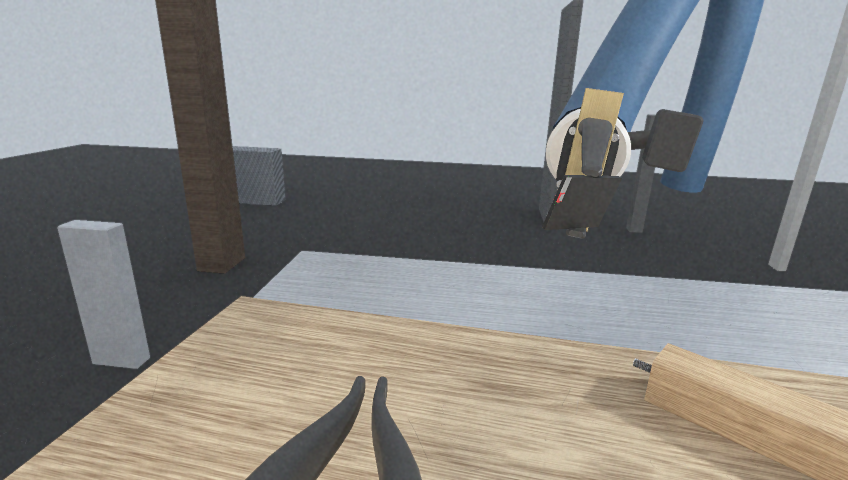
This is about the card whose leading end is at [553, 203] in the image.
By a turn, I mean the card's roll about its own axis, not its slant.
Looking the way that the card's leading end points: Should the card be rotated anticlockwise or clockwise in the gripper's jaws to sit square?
clockwise

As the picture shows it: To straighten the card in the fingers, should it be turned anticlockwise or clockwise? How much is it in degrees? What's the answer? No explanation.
anticlockwise, 11°

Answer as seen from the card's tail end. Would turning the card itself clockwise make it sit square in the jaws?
yes
